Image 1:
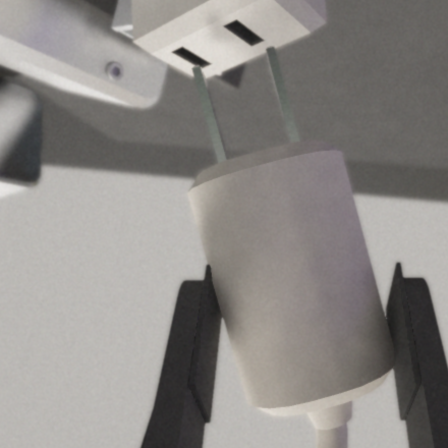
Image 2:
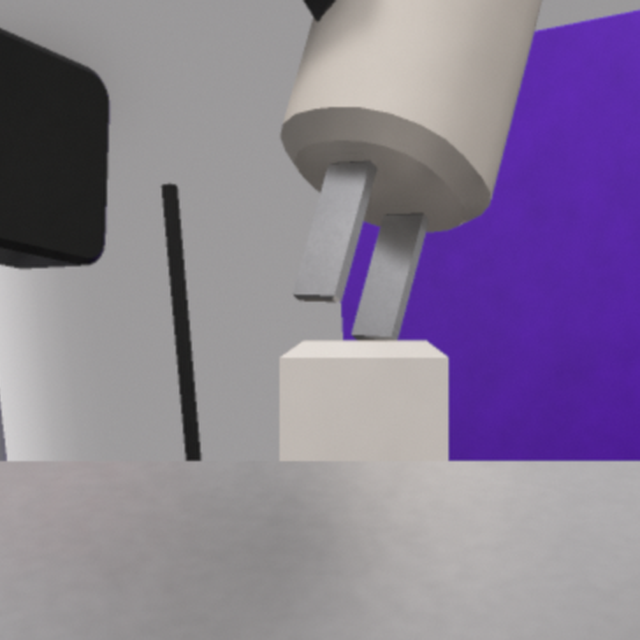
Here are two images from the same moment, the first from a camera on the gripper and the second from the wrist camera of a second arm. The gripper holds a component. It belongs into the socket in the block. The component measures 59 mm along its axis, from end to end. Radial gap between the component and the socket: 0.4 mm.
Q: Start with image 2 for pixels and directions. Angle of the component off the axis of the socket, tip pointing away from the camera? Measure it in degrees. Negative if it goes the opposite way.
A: -4
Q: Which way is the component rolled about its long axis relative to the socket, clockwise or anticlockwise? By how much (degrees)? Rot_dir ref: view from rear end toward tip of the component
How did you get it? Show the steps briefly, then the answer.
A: Across its tip, its midline runs from [326, 320] to [366, 322]
Matched to the socket, that would run from [321, 315] to [370, 327]
So it's rolled about 32° clockwise
Final answer: 32 deg clockwise
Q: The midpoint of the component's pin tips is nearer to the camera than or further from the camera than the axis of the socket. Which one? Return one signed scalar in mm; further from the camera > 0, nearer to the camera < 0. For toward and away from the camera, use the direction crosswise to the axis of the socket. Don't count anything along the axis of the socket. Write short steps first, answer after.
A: Image 2: tip at [345, 321], socket at [361, 360]
Image 1: tip at [234, 62], socket at [217, 46]
Let g be the gap along the axis, d the offset away from image 2's camera, and s the offset to the right in image 2
s ≈ -1.9 mm
In image 2 it looks 4.8 mm out along the axis: 0.98 g - 0.19 d = 4.8
In image 1 it looks 2.8 mm across the axis (right is positive): 0.73 d + 0.69 s = 2.8
Solving: g = 6.0 mm, d = 5.6 mm
Final answer: +5.6
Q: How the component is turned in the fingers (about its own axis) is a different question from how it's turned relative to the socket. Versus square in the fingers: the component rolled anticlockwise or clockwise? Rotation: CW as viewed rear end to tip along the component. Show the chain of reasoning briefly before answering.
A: Across its tip, its midline runs from [326, 320] to [366, 322]
Square in the fingers, that would run from [325, 320] to [366, 322]
So it's rolled about 2° clockwise
Final answer: Clockwise
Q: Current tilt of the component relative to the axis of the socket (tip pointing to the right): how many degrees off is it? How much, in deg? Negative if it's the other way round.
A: -15
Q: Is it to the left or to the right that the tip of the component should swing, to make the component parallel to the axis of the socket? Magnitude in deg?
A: 15 deg right
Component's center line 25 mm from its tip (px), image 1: [273, 203]
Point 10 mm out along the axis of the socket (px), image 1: [220, 98]
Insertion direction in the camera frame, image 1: [-0.07, -0.99, 0.12]
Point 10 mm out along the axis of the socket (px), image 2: [361, 276]
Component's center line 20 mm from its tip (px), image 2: [386, 171]
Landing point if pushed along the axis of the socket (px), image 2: [345, 369]
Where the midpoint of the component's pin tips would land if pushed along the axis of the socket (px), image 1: [232, 29]
